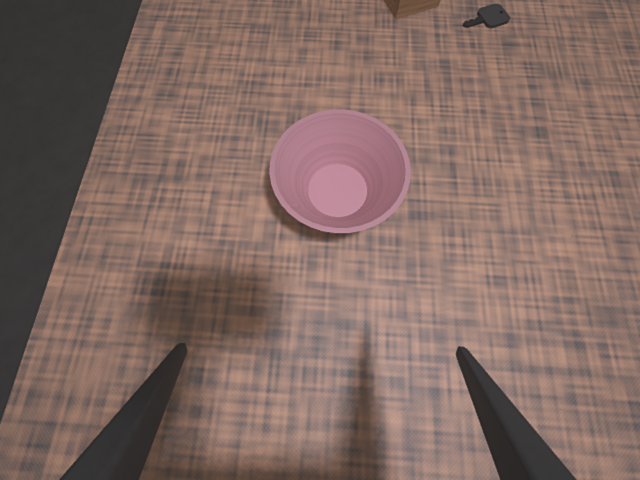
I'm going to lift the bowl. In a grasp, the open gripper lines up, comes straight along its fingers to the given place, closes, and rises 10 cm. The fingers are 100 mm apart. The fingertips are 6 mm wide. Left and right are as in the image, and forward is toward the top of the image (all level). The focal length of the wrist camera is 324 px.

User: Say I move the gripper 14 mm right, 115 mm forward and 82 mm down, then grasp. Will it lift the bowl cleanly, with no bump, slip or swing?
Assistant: Yes.
